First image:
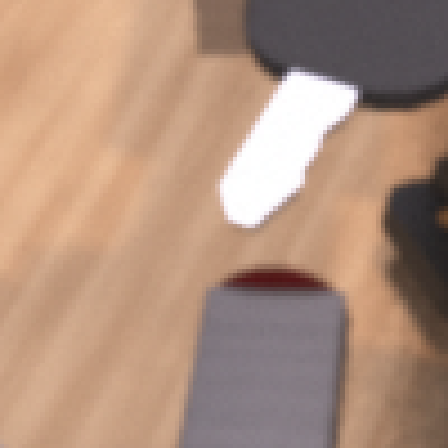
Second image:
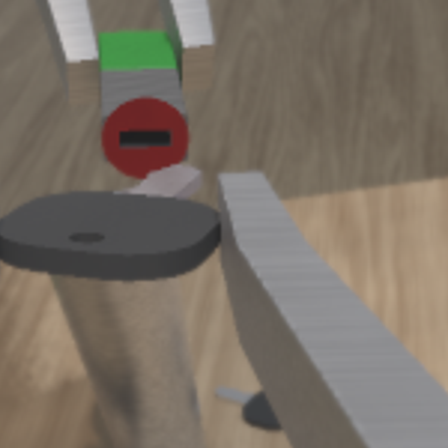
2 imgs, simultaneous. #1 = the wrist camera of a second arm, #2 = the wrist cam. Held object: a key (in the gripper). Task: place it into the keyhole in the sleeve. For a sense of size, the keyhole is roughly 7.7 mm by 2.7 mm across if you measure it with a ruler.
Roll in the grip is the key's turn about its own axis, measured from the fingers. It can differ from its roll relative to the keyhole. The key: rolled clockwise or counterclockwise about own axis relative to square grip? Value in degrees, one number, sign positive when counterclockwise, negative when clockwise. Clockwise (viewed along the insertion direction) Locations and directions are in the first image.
-2
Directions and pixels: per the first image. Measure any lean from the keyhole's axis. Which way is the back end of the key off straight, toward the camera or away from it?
Toward the camera, by 14°.
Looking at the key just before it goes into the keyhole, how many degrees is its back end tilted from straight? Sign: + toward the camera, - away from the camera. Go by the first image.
+14°
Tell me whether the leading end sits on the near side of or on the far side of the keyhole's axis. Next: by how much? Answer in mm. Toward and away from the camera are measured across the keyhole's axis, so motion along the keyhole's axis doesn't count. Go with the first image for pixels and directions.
1 mm to the far side
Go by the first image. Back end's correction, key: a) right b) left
b
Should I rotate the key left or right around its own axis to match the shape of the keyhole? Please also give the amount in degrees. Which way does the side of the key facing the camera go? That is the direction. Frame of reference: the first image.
0 degrees
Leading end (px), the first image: (242, 226)
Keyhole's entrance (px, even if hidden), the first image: (278, 319)
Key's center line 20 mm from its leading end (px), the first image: (331, 78)
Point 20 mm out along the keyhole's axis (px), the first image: (299, 172)
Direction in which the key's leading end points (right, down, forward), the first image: [-0.45, 0.72, -0.52]
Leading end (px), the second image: (182, 171)
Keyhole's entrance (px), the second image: (145, 138)
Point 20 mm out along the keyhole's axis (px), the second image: (152, 197)
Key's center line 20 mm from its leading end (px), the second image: (137, 209)
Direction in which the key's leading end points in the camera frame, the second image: [0.34, -0.08, 0.94]
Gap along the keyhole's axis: 12 mm
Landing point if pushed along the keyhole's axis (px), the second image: (176, 138)
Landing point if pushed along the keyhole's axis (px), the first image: (226, 317)
